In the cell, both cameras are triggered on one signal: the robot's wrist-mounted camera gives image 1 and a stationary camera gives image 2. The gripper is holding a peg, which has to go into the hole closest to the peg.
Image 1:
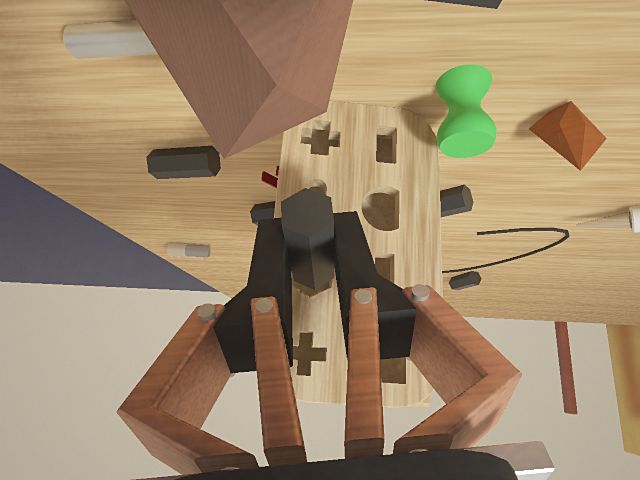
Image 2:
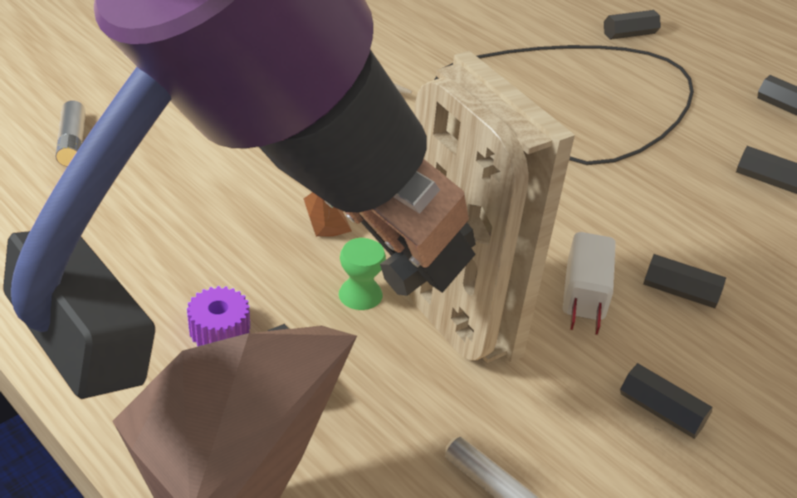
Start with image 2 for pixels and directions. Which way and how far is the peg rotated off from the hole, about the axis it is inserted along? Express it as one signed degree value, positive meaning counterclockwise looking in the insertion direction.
+8°
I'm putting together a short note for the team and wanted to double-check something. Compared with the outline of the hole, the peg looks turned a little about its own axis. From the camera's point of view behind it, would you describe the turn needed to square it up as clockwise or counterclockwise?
Clockwise
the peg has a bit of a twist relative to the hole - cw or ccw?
ccw
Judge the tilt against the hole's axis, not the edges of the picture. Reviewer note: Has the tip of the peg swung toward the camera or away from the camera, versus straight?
The tip has swung 4° toward the camera.
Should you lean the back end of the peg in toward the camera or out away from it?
toward
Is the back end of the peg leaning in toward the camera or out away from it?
away
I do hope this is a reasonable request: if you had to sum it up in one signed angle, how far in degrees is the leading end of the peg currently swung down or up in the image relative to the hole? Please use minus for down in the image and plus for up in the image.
+14°
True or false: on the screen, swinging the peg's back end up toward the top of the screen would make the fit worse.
False
